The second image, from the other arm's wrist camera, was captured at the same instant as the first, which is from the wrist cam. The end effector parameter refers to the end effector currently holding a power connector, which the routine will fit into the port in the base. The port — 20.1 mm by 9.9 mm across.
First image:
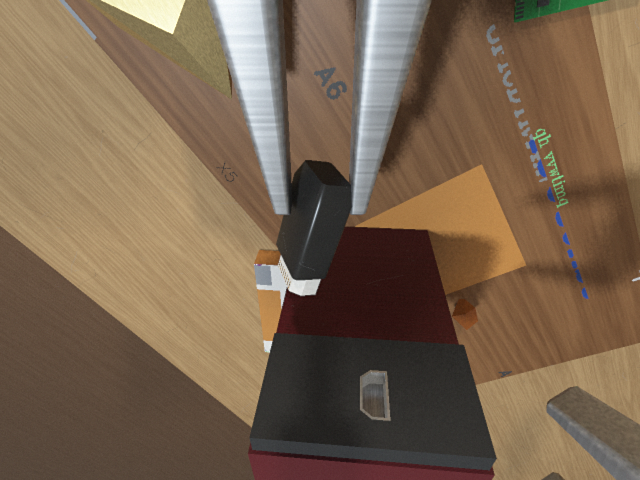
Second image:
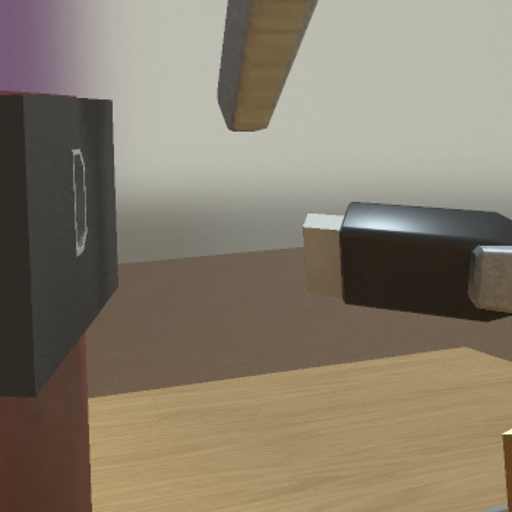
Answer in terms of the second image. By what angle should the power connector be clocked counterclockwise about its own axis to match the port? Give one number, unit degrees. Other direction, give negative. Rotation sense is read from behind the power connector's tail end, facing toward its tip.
-28
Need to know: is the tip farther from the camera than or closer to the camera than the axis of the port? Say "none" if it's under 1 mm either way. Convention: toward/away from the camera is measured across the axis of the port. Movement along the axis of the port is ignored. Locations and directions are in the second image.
Farther
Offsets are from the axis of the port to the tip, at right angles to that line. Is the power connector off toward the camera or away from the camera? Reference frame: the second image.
away from the camera
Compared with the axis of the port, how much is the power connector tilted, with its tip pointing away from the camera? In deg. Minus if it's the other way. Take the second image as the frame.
+15
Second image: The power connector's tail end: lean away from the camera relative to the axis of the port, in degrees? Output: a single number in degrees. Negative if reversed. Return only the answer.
-15
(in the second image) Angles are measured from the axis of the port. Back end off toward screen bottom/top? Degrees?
Toward screen bottom, 6°
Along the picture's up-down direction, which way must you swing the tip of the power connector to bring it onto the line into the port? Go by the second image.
Downward
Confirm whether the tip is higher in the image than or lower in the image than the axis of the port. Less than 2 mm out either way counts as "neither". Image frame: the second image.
Lower
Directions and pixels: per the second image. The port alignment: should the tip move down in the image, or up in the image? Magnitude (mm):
Up, 11.3 mm
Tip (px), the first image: [294, 277]
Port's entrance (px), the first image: [374, 393]
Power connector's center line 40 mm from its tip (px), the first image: [323, 185]
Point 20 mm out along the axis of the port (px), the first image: [378, 364]
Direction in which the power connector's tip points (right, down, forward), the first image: [-0.27, 0.80, 0.53]
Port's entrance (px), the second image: [80, 201]
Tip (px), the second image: [309, 249]
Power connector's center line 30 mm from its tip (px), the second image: [447, 263]
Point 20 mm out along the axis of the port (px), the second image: [174, 199]
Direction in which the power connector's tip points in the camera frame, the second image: [-0.87, -0.07, 0.49]
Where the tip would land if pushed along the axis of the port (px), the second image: [108, 249]
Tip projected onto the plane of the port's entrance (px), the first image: [299, 356]
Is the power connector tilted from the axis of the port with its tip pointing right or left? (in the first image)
Left
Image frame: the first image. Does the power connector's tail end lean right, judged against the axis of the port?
Yes
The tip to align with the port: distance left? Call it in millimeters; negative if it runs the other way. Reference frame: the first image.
-33.2
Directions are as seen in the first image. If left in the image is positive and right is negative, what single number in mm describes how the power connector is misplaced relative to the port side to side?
+33.2 mm
